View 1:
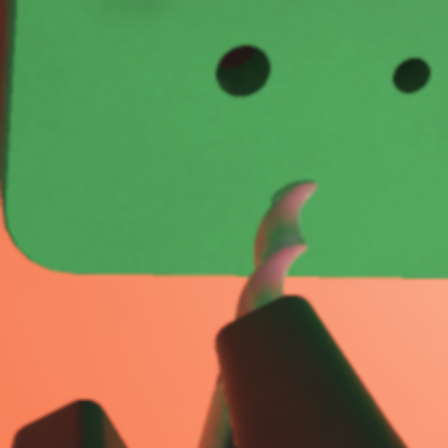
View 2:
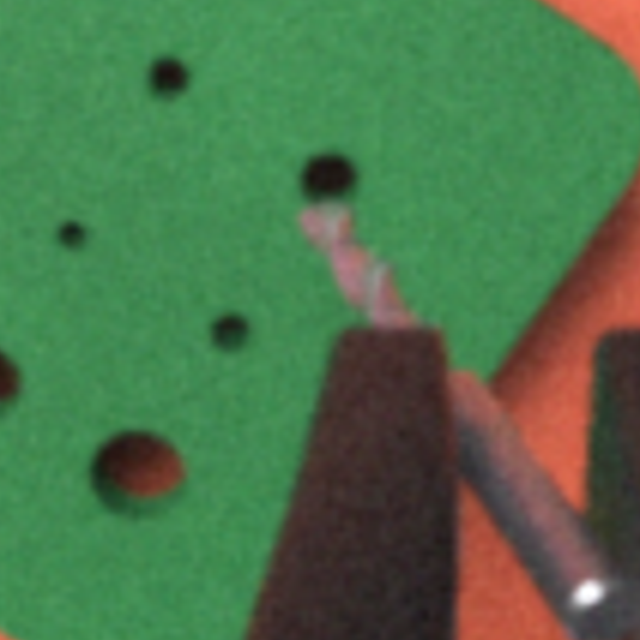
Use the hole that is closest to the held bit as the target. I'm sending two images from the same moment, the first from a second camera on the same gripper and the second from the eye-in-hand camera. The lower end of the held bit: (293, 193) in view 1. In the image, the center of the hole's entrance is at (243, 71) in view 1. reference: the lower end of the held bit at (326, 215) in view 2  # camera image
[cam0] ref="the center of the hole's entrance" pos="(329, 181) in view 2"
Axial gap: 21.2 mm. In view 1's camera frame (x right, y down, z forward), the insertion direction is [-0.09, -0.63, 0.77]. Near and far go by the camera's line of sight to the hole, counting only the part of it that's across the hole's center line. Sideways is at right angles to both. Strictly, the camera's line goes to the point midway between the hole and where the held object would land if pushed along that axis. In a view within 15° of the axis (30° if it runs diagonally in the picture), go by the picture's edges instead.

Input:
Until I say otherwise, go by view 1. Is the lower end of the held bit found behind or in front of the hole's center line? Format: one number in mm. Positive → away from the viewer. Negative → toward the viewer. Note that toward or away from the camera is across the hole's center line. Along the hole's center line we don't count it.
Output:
2

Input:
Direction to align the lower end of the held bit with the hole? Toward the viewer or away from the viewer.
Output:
toward

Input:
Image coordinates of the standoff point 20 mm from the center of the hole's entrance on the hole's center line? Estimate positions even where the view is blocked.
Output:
(283, 172)

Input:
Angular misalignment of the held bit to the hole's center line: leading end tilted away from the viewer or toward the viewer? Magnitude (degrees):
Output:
8° away

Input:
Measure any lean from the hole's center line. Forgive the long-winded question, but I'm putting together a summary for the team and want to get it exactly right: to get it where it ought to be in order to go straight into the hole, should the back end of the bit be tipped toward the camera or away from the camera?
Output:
Away

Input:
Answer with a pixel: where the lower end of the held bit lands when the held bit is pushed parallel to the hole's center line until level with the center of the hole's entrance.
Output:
(249, 84)

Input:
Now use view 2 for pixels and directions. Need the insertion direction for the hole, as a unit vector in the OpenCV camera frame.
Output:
[0.00, -0.36, 0.93]

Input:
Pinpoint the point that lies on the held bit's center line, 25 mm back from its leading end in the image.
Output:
(421, 353)

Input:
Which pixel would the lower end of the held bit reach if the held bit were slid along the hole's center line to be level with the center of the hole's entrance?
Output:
(329, 164)

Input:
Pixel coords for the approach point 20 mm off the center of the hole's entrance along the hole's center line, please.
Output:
(326, 231)

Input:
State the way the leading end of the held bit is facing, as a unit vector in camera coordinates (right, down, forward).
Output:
[-0.26, -0.49, 0.83]

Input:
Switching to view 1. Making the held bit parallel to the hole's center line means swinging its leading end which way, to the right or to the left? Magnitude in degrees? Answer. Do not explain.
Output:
16° left

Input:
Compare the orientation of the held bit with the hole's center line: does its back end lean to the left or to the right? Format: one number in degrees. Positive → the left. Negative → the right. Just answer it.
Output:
16

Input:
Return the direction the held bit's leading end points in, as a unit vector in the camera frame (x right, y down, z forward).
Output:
[0.22, -0.61, 0.76]
